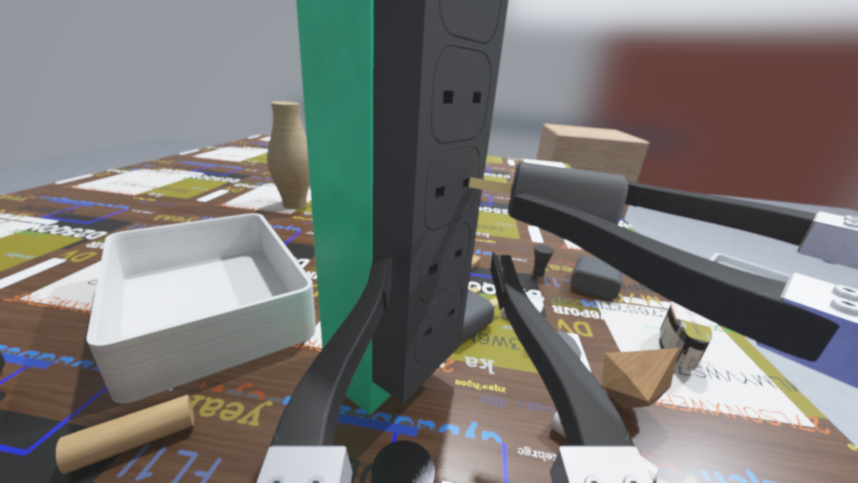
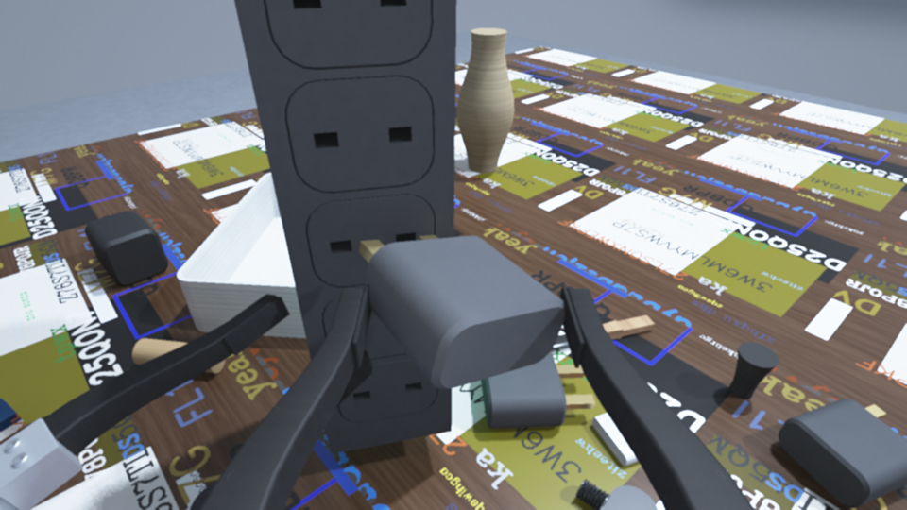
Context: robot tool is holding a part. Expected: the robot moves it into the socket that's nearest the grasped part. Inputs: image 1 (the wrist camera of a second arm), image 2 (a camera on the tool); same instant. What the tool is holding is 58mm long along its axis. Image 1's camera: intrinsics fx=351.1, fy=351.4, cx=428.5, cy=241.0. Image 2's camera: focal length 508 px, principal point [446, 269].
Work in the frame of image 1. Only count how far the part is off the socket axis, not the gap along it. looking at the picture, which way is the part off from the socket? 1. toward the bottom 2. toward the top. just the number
2
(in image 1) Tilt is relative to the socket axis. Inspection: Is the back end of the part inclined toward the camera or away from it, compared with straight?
The back end is inclined 20° away from the camera.
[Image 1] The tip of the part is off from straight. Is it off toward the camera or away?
toward
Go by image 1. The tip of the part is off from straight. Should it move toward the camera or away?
away
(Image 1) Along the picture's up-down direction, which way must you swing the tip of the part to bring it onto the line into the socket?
Upward
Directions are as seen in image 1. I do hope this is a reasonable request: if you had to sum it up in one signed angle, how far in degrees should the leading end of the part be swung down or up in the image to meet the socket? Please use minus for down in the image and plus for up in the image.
+5°
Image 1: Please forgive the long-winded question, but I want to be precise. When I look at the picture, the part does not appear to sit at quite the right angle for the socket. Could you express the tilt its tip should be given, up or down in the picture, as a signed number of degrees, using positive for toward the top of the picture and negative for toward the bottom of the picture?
+5°
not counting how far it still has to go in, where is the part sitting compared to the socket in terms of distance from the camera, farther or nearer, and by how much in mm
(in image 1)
farther, 7 mm
